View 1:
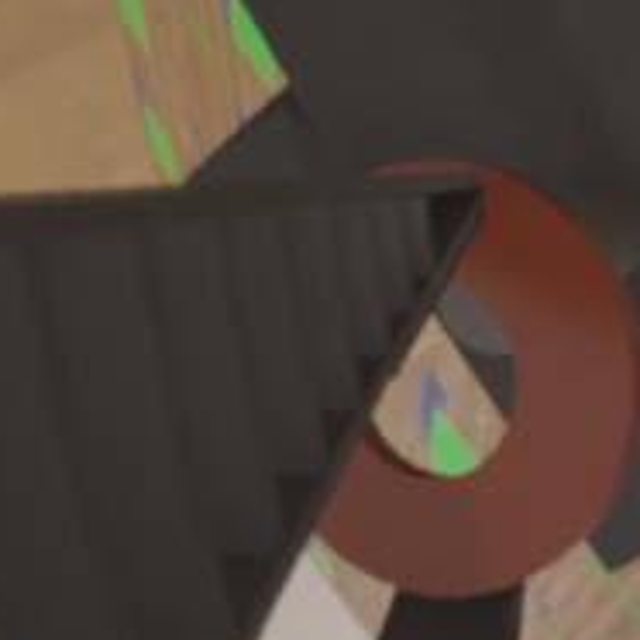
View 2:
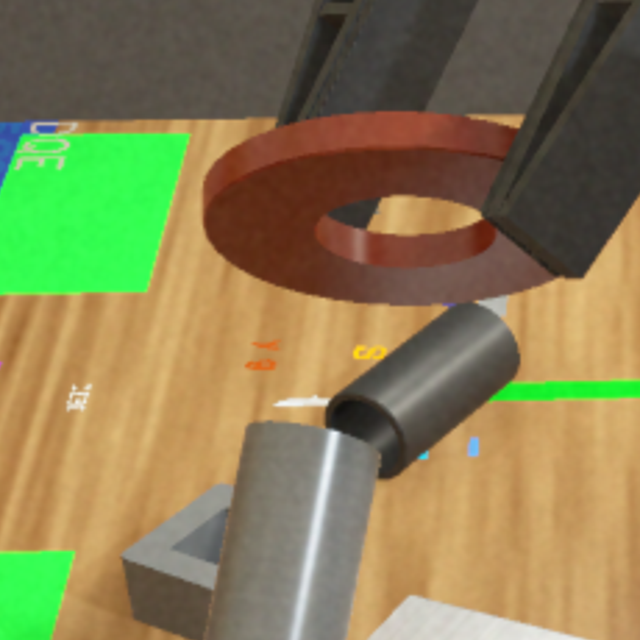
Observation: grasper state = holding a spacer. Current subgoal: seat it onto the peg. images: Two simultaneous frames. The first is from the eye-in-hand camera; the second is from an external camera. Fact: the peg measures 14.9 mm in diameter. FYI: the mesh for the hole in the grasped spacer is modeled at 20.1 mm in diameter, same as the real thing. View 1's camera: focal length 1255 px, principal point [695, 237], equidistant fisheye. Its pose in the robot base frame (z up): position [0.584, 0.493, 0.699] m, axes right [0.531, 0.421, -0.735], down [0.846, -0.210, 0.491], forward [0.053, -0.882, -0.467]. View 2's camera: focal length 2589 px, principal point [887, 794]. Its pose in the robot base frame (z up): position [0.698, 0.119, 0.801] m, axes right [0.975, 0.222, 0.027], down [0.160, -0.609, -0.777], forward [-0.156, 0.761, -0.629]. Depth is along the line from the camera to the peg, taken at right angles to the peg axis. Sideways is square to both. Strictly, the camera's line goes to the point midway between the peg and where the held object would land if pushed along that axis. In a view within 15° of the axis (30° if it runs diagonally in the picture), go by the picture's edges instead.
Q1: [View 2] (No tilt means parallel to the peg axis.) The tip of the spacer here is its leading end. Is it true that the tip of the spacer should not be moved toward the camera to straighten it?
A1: Yes
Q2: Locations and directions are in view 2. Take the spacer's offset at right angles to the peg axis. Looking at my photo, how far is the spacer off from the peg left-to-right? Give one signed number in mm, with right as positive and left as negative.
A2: +5.7 mm
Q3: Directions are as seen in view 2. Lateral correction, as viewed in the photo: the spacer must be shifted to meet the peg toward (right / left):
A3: Left
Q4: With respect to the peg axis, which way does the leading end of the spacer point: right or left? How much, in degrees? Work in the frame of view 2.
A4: right, 11°
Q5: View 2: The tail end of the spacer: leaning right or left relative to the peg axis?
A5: left
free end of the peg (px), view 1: [491, 295]
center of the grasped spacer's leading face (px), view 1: [445, 378]
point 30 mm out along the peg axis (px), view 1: [386, 353]
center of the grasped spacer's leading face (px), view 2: [406, 233]
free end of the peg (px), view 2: [313, 442]
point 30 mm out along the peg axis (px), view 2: [362, 185]
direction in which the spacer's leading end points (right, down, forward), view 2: [0.06, 0.98, -0.18]
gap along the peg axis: 25.7 mm
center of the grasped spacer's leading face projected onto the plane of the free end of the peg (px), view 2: [364, 453]
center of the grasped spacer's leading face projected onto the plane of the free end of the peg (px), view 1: [526, 324]
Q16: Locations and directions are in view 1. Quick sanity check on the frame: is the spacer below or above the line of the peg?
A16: Below
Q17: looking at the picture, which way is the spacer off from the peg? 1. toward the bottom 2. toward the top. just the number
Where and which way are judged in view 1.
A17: 1
